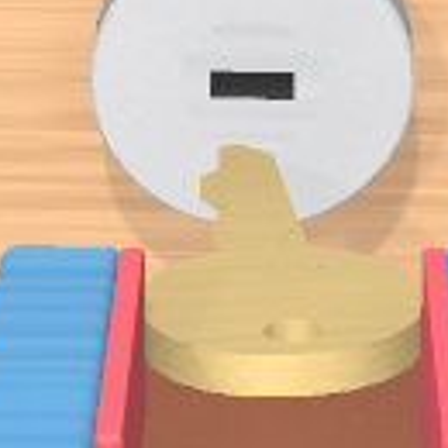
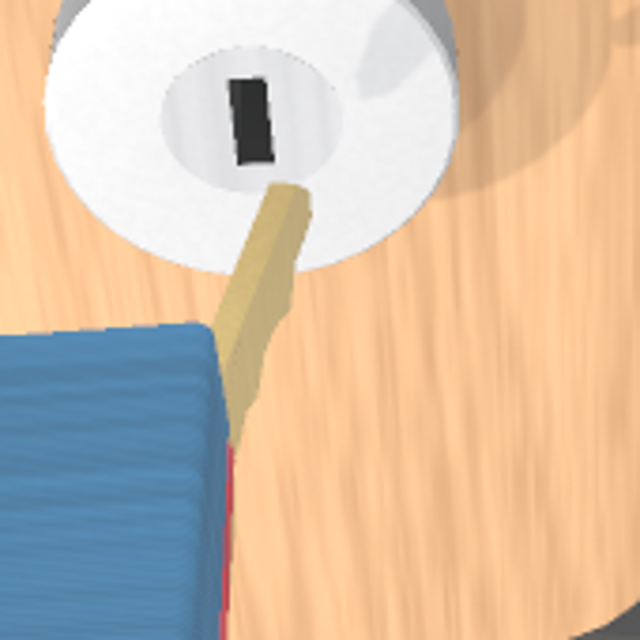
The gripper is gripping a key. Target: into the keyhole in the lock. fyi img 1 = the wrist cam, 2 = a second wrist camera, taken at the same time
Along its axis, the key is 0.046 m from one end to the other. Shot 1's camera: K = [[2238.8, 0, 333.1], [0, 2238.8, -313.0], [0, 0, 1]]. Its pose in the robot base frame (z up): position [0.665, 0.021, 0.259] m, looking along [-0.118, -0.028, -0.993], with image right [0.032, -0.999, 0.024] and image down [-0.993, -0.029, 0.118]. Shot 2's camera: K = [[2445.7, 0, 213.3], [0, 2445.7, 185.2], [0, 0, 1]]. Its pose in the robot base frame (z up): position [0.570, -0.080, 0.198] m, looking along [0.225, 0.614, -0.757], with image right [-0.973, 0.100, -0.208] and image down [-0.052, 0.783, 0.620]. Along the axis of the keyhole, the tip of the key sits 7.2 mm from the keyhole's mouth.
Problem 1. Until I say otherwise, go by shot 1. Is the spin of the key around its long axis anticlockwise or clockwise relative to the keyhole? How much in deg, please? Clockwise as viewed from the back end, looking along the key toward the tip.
Anticlockwise, 1°
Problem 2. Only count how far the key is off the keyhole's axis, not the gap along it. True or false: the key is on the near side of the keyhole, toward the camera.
False
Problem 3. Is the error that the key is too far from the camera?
Yes
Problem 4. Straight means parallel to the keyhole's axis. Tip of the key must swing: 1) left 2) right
2
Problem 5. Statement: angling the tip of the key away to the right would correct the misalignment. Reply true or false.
true
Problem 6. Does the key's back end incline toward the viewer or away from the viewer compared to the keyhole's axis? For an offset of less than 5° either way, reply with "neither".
Toward
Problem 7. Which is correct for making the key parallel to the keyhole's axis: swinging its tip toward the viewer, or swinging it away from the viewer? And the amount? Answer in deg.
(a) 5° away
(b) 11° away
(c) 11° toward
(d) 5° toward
c
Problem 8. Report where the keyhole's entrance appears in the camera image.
[252, 85]
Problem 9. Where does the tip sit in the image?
[230, 155]
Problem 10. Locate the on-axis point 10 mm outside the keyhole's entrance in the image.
[250, 139]
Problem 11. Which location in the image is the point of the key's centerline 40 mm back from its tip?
[289, 338]
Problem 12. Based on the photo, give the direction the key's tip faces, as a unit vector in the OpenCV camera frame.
[-0.15, -0.11, 0.98]
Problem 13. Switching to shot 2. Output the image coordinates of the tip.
[297, 202]
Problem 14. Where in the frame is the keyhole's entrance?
[251, 121]
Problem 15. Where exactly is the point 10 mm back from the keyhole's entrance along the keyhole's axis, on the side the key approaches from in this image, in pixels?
[248, 211]
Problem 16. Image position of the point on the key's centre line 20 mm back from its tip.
[230, 374]
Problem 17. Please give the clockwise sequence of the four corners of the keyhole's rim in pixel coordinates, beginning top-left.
[227, 79], [265, 76], [274, 162], [237, 165]
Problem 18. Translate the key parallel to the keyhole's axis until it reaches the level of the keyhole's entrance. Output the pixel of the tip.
[297, 138]
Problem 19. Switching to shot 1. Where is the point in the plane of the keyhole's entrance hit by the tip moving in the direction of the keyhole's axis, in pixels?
[232, 116]
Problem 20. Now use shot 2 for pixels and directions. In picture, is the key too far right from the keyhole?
Yes
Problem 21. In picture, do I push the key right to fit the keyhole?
No
